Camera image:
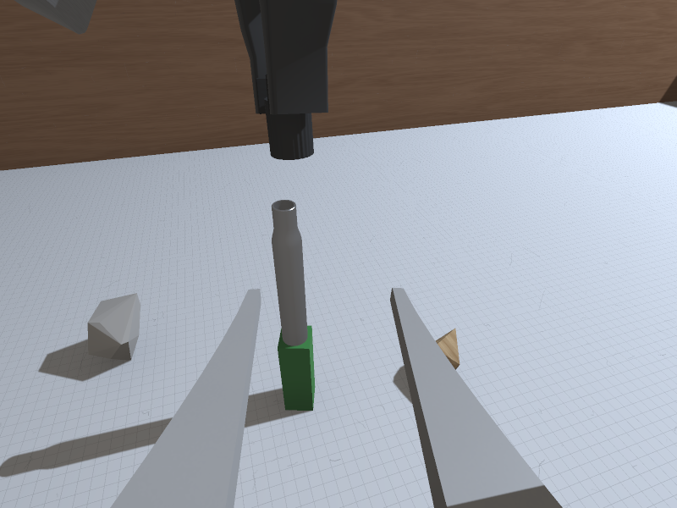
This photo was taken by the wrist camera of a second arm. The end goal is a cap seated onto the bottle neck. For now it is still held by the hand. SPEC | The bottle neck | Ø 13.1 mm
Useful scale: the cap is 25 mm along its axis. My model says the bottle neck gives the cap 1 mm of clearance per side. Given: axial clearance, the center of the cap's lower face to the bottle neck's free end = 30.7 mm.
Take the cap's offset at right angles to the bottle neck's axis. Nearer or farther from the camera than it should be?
nearer

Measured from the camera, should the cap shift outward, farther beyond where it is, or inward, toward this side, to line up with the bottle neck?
Outward

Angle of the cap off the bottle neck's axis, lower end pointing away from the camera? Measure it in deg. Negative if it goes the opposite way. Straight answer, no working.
-5

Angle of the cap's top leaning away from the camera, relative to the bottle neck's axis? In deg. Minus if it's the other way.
5

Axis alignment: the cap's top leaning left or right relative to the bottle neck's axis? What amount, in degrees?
left, 1°
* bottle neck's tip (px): (283, 205)
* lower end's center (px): (292, 153)
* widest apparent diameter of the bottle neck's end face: 25 px
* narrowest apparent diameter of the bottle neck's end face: 12 px
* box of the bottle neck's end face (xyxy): [271, 199, 296, 211]
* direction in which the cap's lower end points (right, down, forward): [0.03, 0.86, 0.50]
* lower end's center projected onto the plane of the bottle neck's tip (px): (296, 210)
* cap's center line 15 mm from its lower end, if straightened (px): (290, 122)
